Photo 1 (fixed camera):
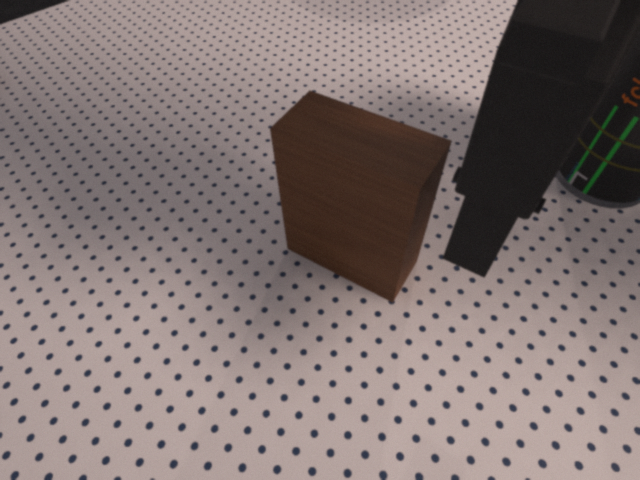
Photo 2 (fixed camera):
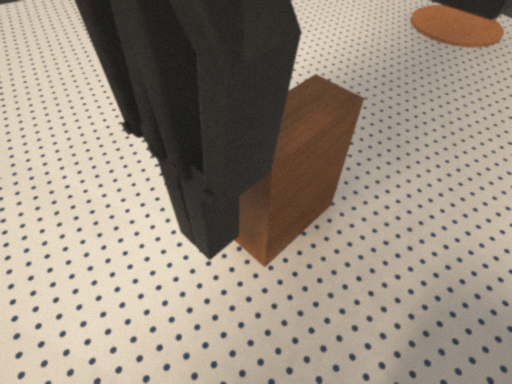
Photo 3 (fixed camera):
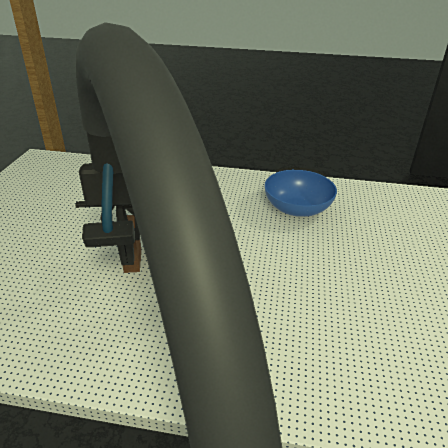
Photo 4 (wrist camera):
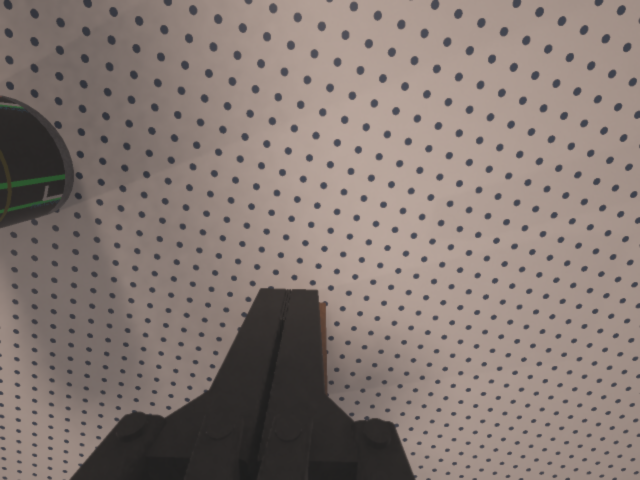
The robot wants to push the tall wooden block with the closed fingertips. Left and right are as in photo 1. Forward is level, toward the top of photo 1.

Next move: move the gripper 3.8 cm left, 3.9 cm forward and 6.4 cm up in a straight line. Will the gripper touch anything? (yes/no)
yes
